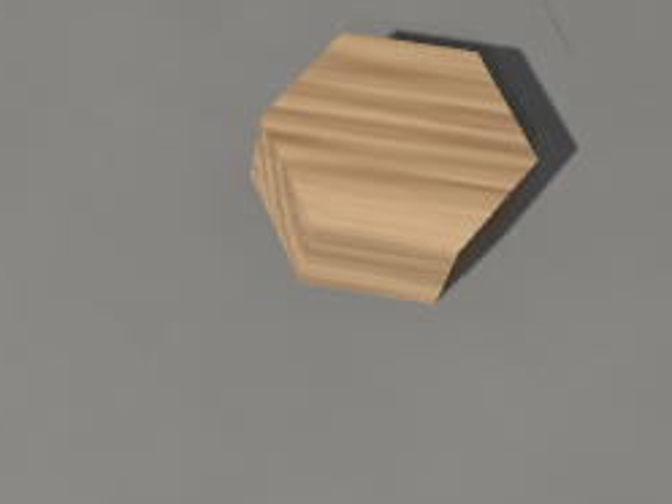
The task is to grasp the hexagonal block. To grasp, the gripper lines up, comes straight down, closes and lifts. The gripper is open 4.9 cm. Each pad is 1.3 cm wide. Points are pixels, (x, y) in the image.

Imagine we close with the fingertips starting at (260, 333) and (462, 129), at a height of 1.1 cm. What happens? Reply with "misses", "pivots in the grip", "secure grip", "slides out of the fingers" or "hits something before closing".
hits something before closing
